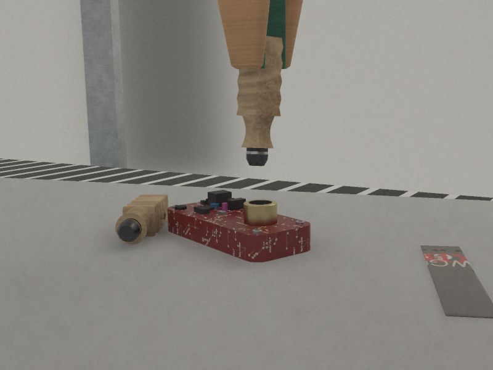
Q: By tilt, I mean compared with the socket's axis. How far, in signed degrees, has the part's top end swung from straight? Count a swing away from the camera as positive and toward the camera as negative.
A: +5°

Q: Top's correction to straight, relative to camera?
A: 5° toward the camera.

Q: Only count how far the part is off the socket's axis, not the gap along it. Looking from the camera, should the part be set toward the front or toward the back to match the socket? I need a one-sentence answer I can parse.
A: It should be set toward the front.

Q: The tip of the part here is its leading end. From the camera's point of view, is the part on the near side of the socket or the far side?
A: The far side.

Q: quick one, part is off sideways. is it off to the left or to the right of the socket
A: to the left

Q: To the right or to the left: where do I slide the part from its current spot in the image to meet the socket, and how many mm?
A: To the right, 1 mm

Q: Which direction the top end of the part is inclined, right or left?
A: It is inclined to the right.

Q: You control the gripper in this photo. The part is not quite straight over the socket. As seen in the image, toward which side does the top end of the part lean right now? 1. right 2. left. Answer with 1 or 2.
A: 1
